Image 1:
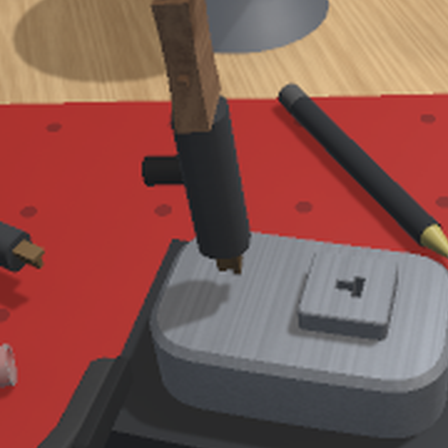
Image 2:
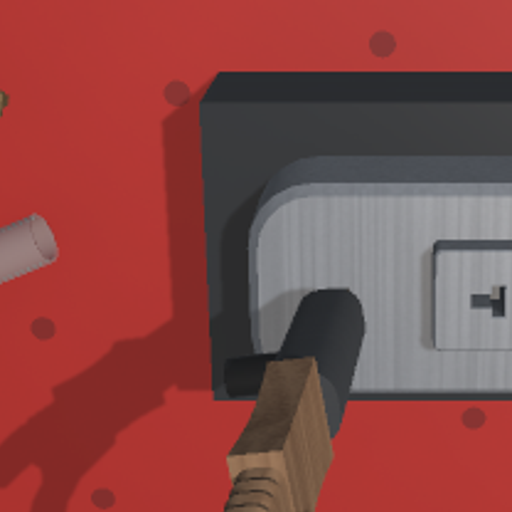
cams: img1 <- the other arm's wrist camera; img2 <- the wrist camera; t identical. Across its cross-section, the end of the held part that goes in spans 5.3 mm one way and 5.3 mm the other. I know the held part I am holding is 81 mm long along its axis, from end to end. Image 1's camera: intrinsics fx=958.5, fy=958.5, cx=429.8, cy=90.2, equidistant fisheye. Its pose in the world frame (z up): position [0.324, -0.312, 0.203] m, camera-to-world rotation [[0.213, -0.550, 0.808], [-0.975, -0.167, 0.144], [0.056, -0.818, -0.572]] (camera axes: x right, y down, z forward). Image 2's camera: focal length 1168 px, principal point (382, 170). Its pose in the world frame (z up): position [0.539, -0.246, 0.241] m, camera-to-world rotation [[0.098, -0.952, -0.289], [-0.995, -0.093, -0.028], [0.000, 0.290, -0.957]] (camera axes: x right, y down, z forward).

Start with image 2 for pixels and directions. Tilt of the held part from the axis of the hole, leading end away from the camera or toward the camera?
Away
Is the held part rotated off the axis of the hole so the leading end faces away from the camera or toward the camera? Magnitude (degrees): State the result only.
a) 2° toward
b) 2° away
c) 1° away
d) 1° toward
b
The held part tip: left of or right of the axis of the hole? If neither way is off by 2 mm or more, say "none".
Left
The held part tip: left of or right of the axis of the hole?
Left
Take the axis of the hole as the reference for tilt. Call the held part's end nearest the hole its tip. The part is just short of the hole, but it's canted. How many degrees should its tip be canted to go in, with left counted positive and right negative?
+5°
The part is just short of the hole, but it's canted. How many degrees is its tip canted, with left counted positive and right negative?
-5°
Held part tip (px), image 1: (230, 267)
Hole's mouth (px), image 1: (349, 285)
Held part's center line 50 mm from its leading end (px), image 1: (192, 70)
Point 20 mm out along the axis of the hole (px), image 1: (349, 217)
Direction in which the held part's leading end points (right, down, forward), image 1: [0.03, 0.85, 0.53]
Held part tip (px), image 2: (337, 303)
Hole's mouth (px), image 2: (488, 301)
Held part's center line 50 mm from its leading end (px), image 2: (290, 439)
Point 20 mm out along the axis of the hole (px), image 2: (499, 352)
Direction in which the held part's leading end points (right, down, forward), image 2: [0.09, -0.25, 0.96]
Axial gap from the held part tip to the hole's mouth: 0 mm
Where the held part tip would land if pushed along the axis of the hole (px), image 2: (337, 302)
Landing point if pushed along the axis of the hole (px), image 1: (230, 268)
